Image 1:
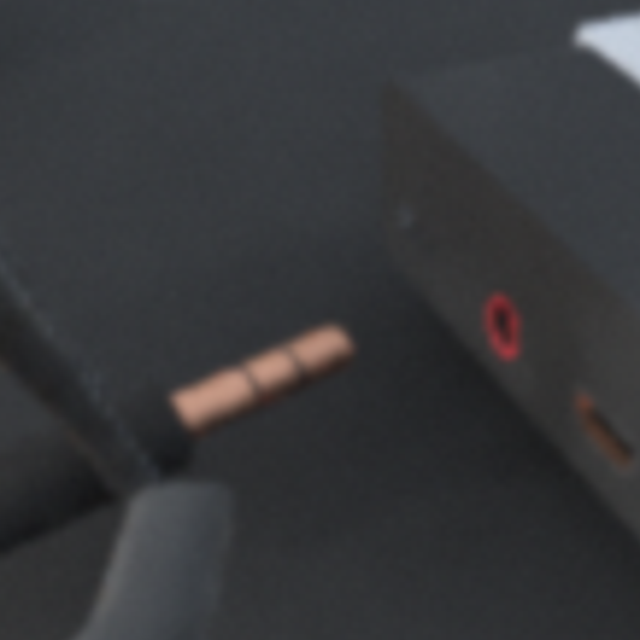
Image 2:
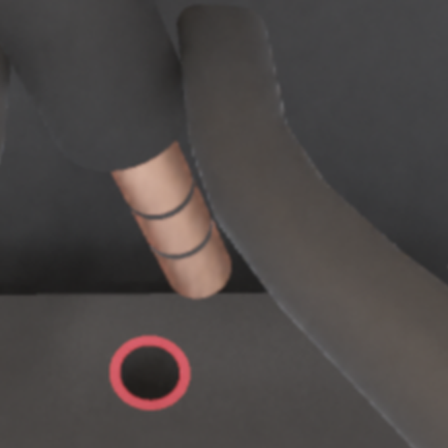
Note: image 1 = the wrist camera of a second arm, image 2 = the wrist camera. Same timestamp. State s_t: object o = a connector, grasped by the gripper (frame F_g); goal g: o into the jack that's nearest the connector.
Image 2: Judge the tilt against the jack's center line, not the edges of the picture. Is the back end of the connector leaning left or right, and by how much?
Left, 16°

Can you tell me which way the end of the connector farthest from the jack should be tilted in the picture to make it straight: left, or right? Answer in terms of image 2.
Right

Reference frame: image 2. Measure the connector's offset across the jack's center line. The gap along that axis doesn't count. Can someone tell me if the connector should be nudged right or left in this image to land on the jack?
It should be nudged left.

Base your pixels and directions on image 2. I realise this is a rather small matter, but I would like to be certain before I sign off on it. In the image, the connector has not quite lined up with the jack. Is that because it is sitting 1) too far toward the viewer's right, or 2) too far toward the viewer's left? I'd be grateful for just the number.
1

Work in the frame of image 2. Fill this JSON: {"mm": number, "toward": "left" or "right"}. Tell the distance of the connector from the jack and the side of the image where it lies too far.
{"mm": 5, "toward": "right"}
